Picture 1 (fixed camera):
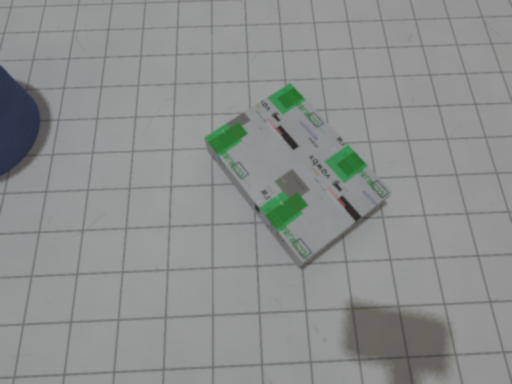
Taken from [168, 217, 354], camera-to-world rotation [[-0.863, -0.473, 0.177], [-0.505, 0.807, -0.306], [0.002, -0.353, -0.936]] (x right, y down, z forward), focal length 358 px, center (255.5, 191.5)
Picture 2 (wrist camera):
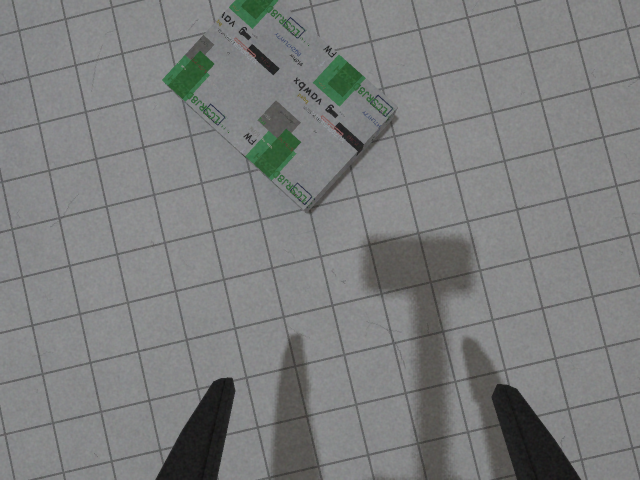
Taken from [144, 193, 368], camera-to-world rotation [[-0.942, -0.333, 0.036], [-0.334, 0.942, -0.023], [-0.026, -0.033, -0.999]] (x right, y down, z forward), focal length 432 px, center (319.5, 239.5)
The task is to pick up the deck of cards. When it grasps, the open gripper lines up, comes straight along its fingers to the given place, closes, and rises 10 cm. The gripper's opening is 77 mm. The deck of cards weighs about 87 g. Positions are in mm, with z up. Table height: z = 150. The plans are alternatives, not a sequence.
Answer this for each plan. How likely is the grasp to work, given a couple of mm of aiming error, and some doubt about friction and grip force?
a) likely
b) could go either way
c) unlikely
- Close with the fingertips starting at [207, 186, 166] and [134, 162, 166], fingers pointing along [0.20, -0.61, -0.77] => c
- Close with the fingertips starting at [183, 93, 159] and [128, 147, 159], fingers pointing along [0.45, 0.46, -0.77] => c
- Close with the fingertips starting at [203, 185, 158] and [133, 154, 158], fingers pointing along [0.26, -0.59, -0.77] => c
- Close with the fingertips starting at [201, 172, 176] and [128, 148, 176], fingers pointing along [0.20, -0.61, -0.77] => c
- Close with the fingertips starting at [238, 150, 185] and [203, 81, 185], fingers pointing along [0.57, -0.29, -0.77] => c
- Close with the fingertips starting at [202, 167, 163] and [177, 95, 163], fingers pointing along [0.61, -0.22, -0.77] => a
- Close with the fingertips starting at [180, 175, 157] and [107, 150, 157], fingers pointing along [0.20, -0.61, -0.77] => c
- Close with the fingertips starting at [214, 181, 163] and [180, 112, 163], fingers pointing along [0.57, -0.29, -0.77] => c
